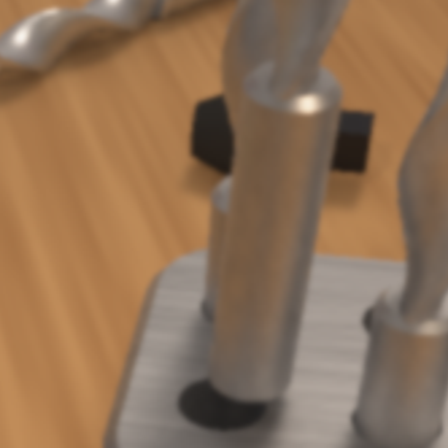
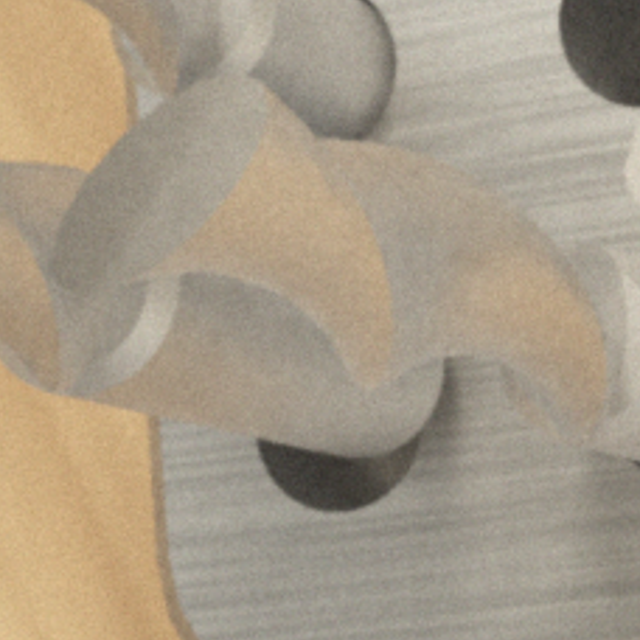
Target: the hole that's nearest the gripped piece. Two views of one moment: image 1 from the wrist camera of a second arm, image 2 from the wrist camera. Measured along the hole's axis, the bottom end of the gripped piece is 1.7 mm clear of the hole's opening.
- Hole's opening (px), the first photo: [221, 403]
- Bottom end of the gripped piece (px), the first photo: [248, 382]
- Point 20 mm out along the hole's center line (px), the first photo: [235, 246]
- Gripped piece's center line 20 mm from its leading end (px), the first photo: [272, 224]
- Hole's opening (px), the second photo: [338, 421]
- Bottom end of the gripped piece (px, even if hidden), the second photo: [367, 372]
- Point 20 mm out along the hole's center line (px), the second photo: [170, 383]
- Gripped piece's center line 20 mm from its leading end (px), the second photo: [216, 326]
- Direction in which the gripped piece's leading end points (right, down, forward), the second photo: [0.26, 0.04, 0.96]
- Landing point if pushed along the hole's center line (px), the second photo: [379, 375]
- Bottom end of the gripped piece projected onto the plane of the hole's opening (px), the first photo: [247, 394]
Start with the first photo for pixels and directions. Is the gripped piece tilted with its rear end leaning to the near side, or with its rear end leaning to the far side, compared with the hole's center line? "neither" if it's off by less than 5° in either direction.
neither
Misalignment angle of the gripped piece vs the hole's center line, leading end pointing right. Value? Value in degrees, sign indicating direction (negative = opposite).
-2
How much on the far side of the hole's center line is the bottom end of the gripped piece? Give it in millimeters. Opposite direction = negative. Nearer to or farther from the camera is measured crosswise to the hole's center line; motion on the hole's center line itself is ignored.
2.1
